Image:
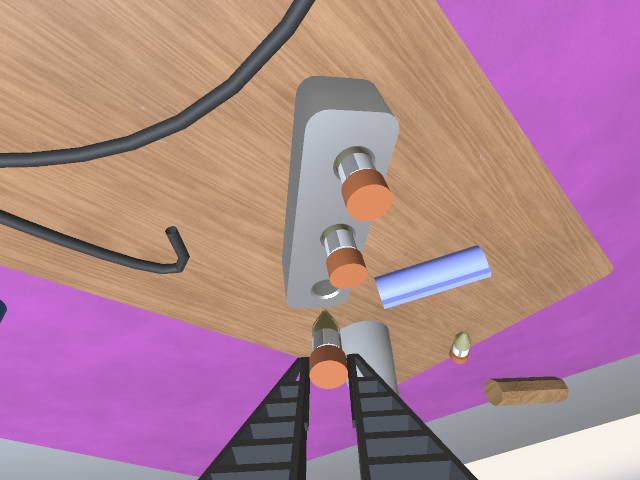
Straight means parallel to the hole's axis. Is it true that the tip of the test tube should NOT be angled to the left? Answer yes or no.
no
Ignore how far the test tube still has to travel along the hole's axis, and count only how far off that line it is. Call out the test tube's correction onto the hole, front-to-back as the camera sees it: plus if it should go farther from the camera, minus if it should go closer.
-3 mm
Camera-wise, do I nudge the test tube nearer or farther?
nearer
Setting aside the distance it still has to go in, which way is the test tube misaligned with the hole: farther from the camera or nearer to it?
Farther
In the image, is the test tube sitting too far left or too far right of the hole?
Left
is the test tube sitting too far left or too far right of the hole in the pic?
too far left
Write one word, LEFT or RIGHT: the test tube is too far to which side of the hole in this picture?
LEFT
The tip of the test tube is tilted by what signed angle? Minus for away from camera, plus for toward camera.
-20°
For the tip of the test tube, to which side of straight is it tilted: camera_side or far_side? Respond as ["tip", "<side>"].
["tip", "far_side"]
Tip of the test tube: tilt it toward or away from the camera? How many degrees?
Toward, 20°
